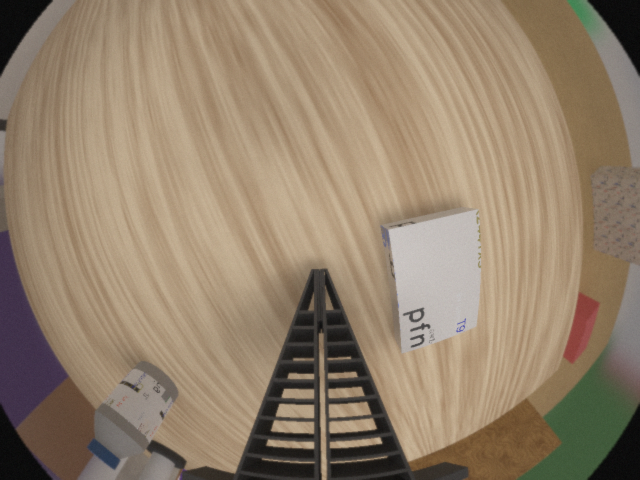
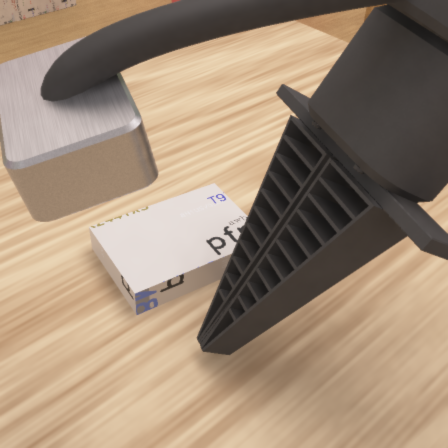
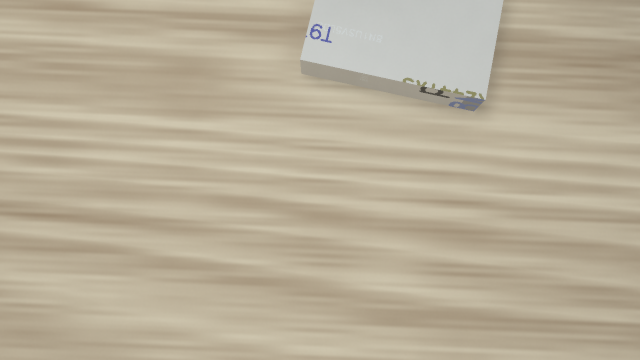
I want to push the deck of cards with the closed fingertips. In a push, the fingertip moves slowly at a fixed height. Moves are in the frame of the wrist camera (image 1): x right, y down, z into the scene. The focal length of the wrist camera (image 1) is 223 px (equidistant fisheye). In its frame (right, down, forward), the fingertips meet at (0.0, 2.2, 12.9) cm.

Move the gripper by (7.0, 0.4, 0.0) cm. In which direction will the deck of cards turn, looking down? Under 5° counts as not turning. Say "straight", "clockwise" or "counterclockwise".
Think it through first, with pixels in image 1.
The push goes from (319, 277) to (429, 281).
In image 1, it goes mostly right.
The center of mass is at (436, 282).
The push's line passes through the center of mass.
Pushing right, through the center of mass, slides it with almost no turn.
Answer: straight

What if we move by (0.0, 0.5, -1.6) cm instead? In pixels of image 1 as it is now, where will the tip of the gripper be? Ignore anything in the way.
(319, 292)
